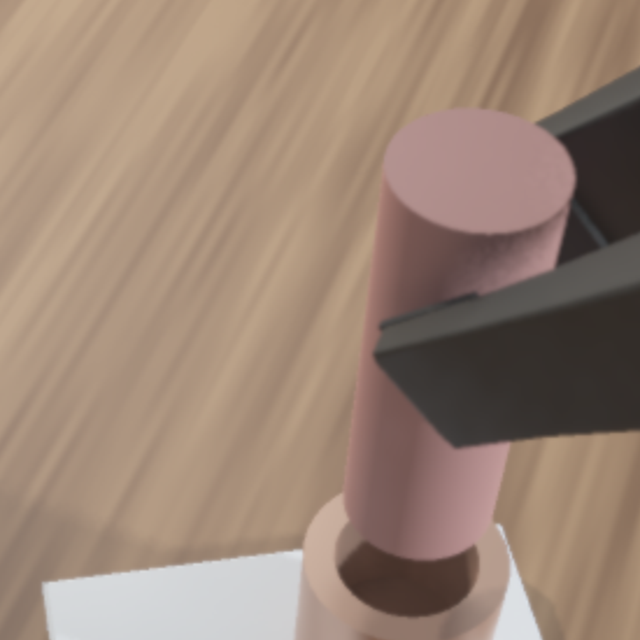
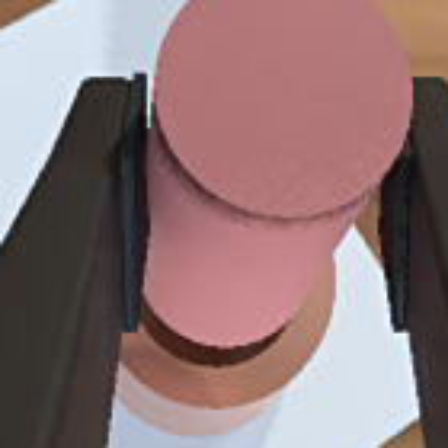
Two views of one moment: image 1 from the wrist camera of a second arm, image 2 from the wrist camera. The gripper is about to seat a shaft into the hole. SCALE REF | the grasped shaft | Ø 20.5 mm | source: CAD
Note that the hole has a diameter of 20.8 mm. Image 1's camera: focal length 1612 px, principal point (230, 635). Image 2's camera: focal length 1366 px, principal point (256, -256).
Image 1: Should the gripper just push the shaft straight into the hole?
Yes. It's lined up and straight, so slide it straight in.
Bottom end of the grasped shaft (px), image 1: (418, 499)
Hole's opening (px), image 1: (406, 558)
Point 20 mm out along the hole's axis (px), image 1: (424, 465)
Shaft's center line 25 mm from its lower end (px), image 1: (442, 369)
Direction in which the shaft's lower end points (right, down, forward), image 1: [-0.02, 0.57, 0.82]
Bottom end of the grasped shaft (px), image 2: (225, 249)
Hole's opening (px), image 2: (215, 273)
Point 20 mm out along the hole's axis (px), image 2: (230, 233)
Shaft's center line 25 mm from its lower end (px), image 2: (246, 188)
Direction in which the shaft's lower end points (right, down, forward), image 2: [-0.10, 0.54, 0.83]
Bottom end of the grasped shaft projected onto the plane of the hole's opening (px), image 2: (215, 273)
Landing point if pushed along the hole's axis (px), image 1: (406, 558)
